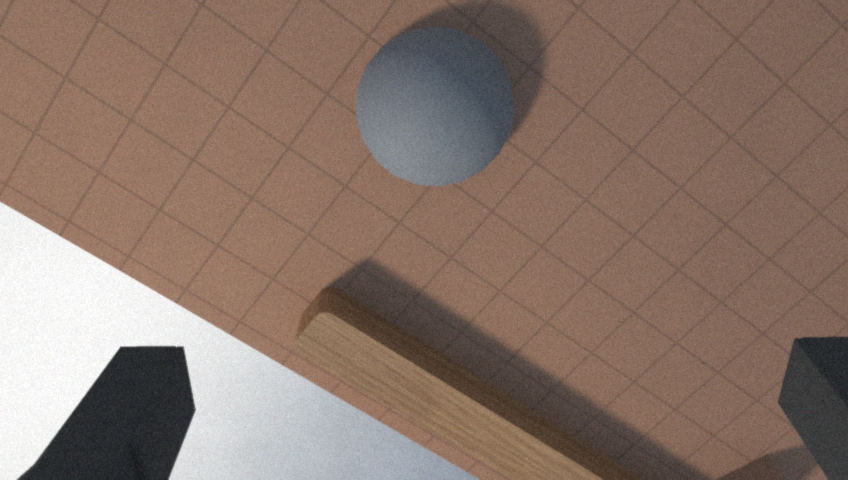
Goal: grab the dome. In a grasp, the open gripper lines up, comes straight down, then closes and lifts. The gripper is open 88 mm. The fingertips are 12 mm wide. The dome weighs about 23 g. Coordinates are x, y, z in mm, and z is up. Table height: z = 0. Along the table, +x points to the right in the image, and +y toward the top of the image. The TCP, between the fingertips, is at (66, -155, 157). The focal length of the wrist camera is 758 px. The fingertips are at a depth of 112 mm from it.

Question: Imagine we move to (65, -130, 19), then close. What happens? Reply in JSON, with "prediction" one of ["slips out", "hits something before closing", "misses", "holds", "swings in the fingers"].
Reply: {"prediction": "misses"}

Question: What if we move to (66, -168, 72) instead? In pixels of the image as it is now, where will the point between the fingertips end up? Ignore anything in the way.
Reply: (457, 212)

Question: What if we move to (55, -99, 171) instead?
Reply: (403, 10)

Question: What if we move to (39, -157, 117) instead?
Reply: (330, 260)
